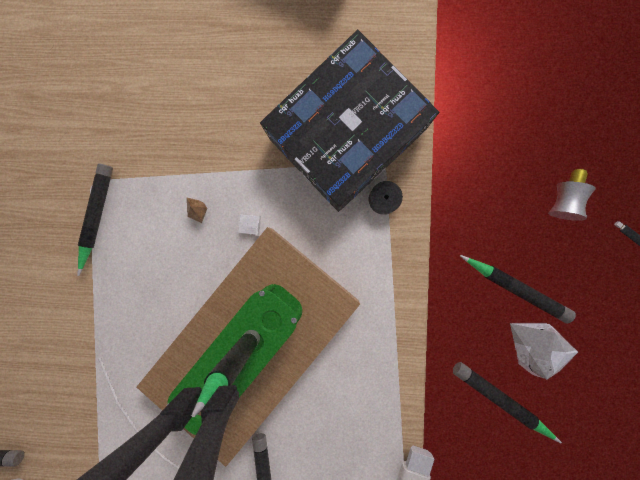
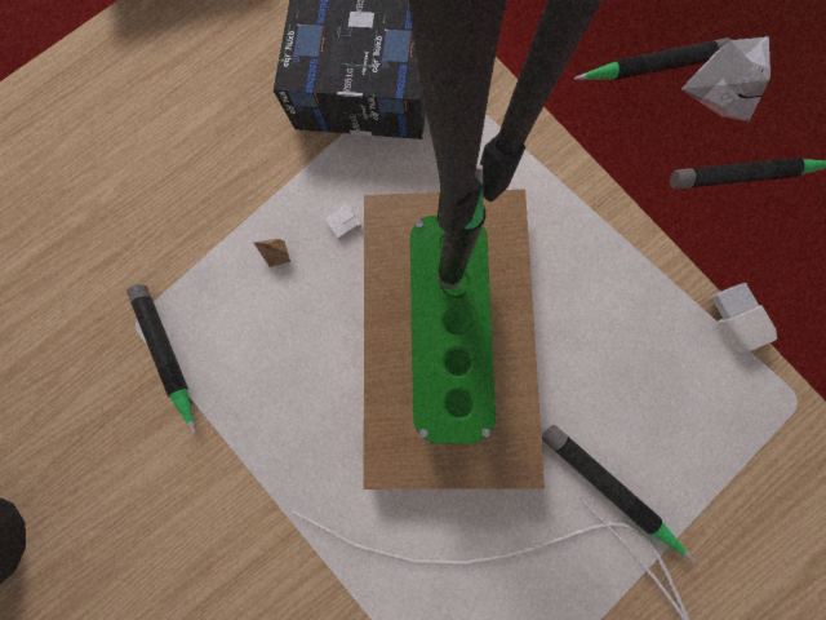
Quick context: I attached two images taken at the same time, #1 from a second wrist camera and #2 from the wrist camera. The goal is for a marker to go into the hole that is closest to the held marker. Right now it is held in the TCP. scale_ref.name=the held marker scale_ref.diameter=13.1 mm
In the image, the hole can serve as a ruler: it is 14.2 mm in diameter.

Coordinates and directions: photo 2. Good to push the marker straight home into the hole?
No. Tilt the marker's tail end 2° left and 2° down in the image, pivoting on its leading end. Shift the marker 3 mm right and 2 mm down in the image. Then slide it straight in.
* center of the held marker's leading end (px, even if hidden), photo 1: (251, 338)
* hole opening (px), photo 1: (253, 342)
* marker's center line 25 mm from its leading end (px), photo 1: (243, 348)
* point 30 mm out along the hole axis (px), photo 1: (241, 356)
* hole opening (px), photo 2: (455, 282)
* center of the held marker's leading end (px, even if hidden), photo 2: (449, 278)
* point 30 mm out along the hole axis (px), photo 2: (458, 268)
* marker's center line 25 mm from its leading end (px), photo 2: (453, 264)
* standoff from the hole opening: 1 mm
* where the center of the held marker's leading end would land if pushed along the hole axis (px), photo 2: (449, 278)
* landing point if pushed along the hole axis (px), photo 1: (251, 337)
